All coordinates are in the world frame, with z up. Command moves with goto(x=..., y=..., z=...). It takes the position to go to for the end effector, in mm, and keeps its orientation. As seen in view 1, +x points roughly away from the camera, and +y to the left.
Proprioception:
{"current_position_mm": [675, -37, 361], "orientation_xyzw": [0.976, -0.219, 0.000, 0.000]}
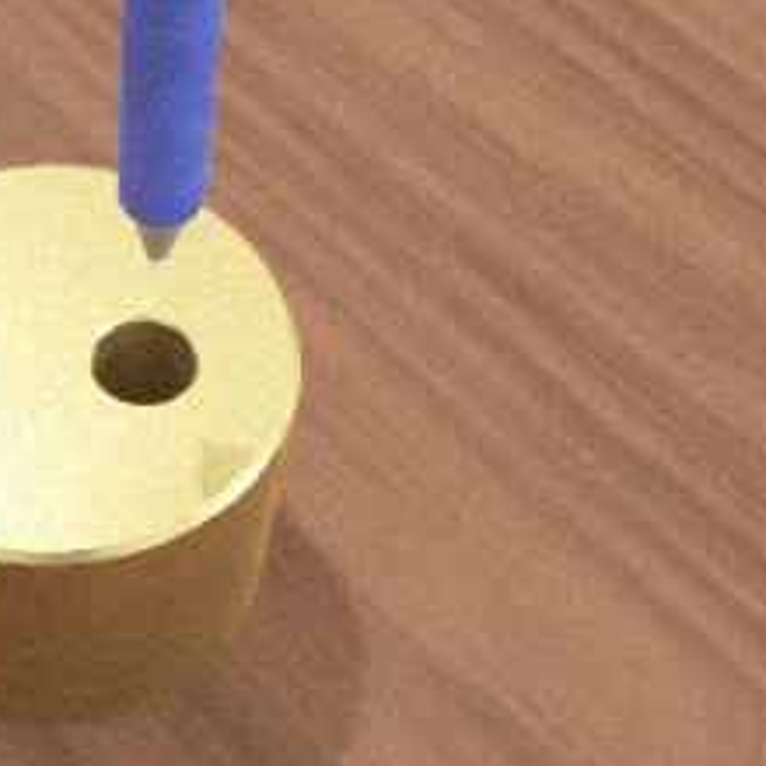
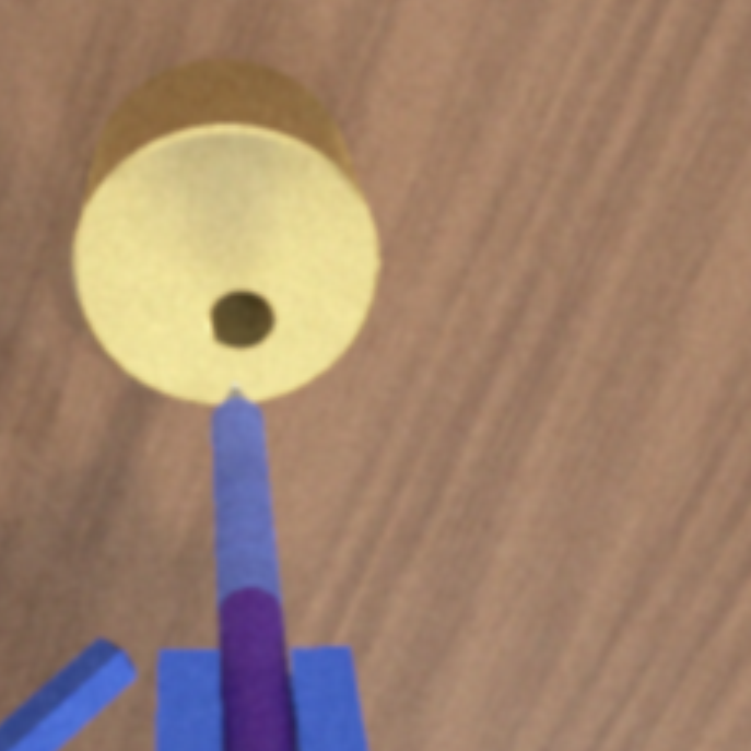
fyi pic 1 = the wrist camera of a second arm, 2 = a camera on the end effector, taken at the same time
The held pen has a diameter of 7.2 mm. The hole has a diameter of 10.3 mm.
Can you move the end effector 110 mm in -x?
goto(x=565, y=-37, z=361)
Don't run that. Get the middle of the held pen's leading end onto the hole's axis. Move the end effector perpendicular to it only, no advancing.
goto(x=677, y=-36, z=361)
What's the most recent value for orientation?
[0.976, -0.219, 0.000, 0.000]
